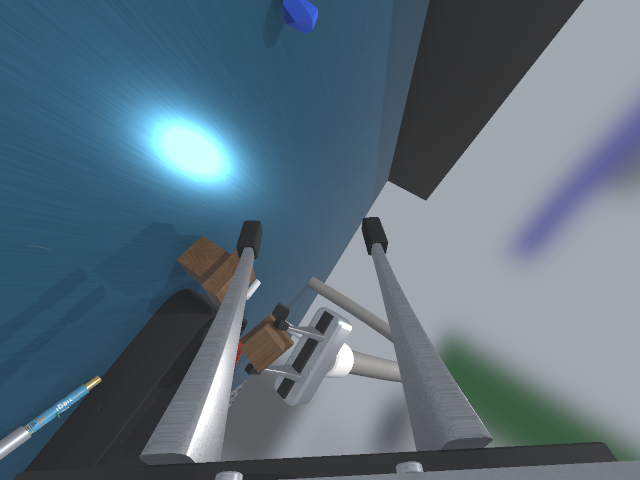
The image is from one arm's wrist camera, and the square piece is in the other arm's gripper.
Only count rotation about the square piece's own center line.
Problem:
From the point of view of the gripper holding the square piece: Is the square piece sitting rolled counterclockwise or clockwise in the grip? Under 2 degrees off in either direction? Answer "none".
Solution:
Counterclockwise
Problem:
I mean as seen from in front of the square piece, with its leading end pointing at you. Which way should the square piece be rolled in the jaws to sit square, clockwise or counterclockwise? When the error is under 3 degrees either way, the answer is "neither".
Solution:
Counterclockwise
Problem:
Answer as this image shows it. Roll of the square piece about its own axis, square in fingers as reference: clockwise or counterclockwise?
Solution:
Clockwise
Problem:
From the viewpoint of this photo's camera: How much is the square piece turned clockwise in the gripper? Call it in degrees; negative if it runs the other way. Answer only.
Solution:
+19
